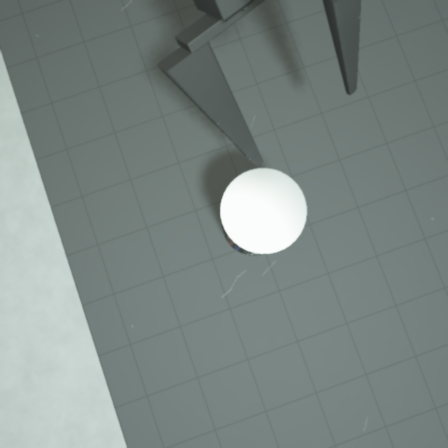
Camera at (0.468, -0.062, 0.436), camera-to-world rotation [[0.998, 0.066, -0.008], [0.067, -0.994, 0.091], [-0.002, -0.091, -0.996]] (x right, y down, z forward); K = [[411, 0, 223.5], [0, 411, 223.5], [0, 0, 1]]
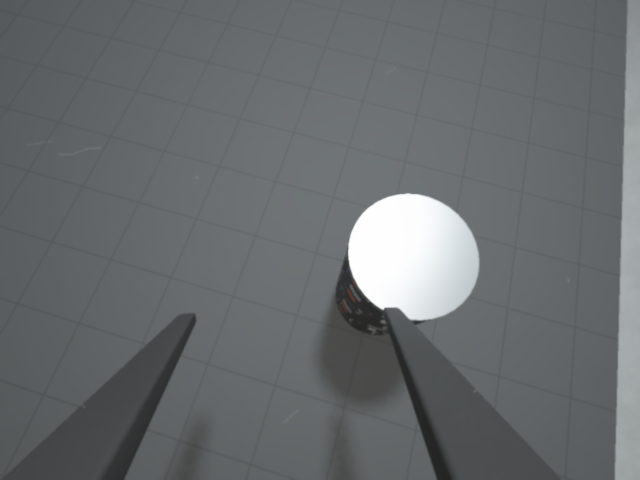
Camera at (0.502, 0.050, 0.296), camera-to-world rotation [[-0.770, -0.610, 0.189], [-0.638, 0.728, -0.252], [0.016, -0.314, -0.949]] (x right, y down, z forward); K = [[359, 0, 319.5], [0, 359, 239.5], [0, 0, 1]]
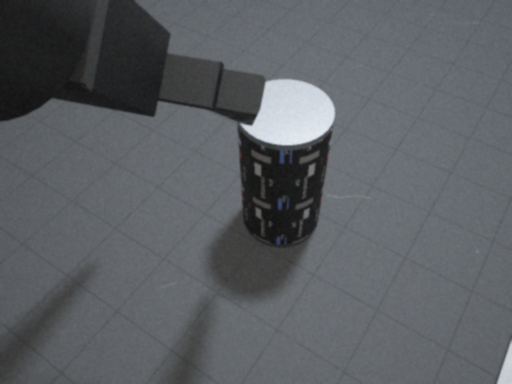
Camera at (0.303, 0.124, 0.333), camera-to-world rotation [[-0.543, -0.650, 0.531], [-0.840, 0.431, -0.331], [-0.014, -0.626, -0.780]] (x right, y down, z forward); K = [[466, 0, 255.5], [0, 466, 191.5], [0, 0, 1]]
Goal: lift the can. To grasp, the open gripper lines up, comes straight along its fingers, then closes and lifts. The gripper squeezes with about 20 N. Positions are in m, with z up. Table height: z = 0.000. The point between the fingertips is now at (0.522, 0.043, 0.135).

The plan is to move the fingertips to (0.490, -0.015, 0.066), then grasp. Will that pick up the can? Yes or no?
Yes

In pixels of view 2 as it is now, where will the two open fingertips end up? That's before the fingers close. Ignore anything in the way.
(329, 291) and (456, 287)

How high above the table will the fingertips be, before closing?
0.066 m
